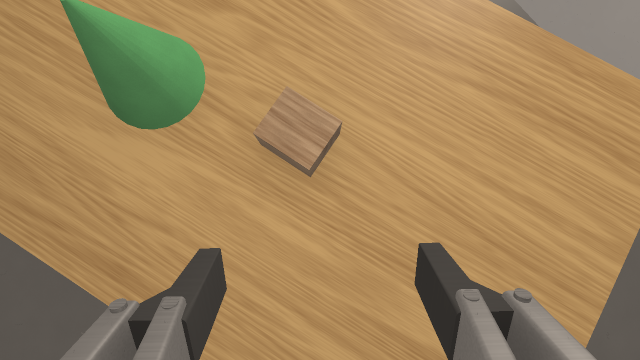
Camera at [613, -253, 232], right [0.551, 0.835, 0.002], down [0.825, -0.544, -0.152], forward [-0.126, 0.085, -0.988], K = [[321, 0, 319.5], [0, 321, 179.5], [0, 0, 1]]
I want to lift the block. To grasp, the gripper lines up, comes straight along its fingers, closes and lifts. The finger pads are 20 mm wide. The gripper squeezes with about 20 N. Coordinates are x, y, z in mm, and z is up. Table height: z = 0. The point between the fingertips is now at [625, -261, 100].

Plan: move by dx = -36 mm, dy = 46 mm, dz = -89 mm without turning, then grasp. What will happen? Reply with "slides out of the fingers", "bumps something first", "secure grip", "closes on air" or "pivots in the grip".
bumps something first

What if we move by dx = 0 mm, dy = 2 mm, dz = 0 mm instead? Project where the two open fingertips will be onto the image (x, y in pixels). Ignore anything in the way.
[227, 267] and [419, 262]

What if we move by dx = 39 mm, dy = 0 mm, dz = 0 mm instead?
[275, 355] and [475, 350]

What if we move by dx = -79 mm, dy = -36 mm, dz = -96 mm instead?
[162, 186] and [270, 184]
